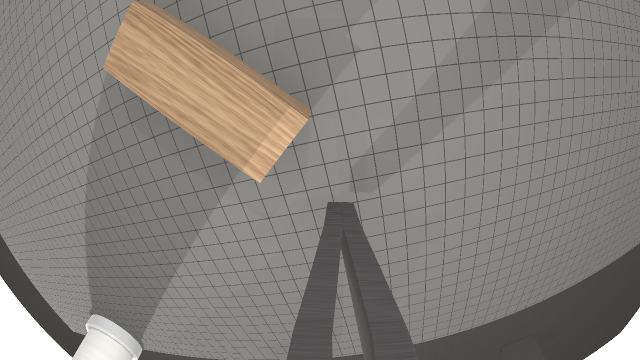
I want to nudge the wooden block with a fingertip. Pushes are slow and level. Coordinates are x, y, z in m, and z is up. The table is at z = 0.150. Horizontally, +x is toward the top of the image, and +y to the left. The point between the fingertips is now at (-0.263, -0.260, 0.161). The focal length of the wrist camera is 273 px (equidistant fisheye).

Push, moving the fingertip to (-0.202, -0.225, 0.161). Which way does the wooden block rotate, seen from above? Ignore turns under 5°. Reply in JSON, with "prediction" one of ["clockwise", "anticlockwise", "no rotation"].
{"prediction": "anticlockwise"}
